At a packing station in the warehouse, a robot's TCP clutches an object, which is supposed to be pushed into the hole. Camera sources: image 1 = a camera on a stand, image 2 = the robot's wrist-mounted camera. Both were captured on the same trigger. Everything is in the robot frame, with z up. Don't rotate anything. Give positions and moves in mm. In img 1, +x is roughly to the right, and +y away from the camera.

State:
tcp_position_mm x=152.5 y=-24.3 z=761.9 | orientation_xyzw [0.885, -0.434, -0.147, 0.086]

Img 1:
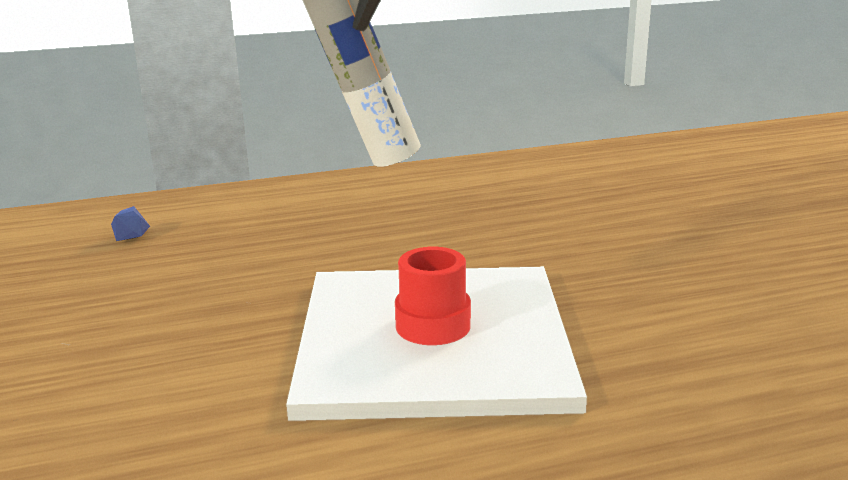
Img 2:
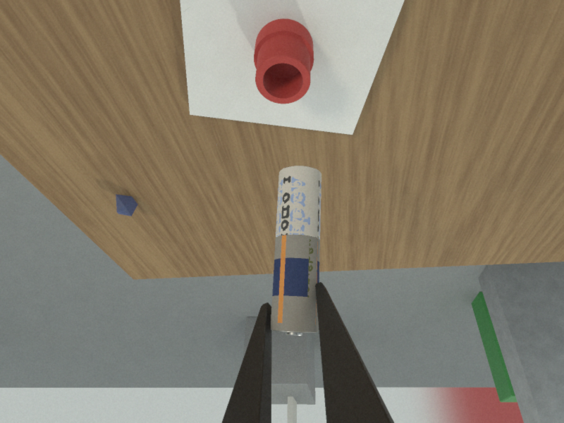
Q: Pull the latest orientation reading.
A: [0.885, -0.434, -0.147, 0.086]
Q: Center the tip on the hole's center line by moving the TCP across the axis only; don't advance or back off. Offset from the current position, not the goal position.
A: x=11.8 y=10.5 z=0.0
